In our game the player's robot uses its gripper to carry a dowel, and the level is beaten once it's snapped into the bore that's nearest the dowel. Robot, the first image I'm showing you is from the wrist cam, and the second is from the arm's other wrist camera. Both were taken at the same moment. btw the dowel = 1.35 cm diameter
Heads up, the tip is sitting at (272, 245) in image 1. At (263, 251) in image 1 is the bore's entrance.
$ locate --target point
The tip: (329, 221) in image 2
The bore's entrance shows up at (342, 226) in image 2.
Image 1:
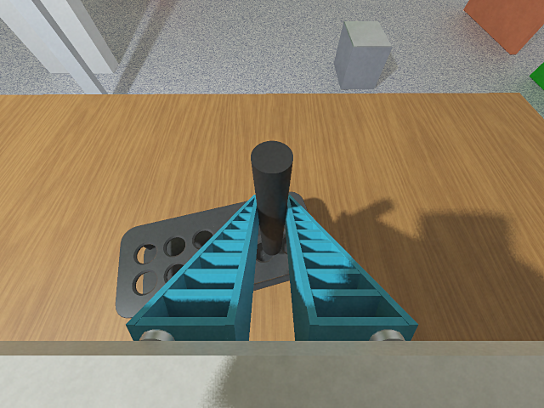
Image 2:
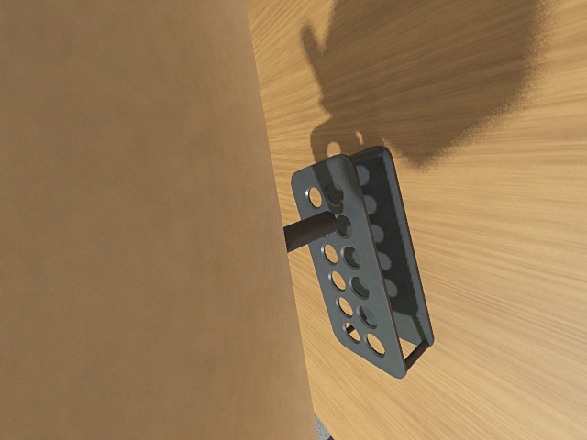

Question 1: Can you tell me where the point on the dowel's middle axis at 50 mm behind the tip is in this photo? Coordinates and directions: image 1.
(272, 214)
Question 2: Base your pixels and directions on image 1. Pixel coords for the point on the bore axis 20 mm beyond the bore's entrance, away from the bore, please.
(262, 242)
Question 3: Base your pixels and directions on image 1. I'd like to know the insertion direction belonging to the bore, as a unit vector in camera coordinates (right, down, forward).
[0.00, 0.48, 0.88]
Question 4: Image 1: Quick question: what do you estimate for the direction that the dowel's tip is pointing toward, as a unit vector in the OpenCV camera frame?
[0.00, 0.48, 0.88]
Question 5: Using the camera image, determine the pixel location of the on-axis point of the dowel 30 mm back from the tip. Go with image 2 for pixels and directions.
(288, 238)
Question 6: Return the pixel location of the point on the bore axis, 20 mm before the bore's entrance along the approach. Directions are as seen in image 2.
(317, 237)
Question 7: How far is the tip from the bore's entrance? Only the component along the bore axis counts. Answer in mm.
9.1 mm
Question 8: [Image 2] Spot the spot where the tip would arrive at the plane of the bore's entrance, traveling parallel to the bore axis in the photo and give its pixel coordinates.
(340, 217)
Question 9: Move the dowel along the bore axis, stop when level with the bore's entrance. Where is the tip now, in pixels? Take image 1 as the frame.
(272, 249)
